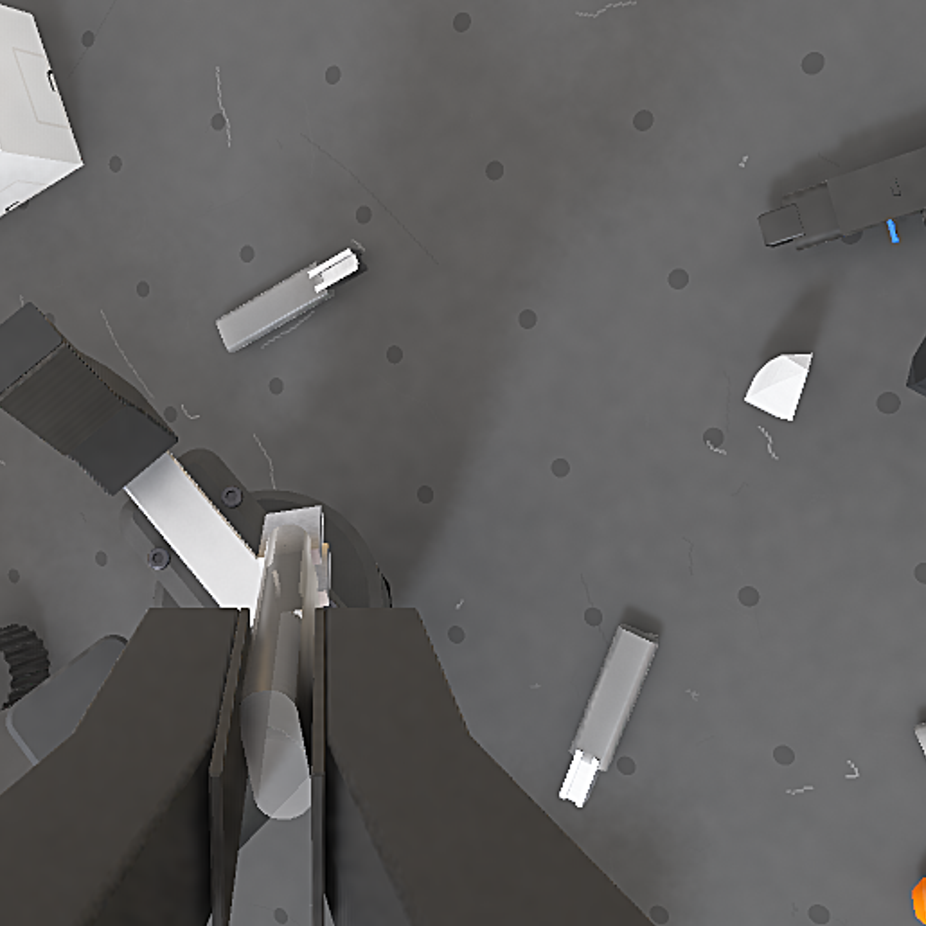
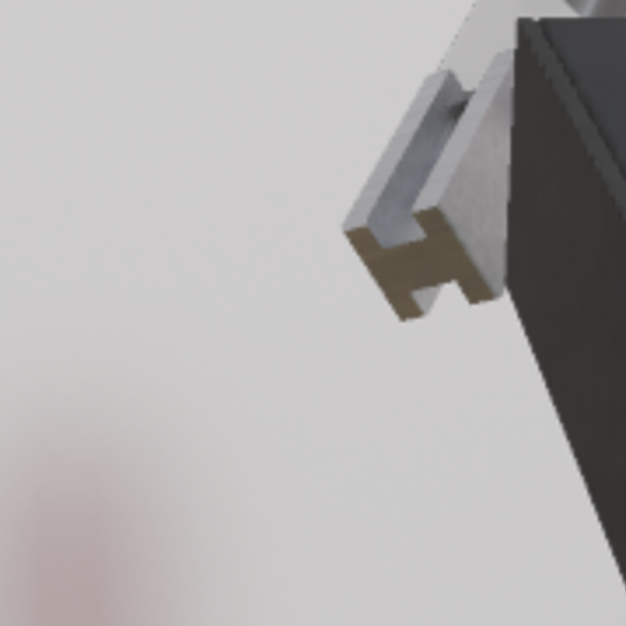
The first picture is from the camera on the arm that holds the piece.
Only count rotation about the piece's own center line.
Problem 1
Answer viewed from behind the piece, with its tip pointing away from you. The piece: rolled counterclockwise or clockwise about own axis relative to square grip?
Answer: counterclockwise

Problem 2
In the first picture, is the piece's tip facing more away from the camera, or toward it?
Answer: away

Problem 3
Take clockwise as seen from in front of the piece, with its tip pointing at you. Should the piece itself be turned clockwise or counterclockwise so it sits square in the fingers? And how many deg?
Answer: counterclockwise, 10 degrees

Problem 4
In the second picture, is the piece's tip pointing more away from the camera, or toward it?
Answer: toward

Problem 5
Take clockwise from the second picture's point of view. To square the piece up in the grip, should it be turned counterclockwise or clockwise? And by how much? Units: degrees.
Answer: counterclockwise, 10 degrees
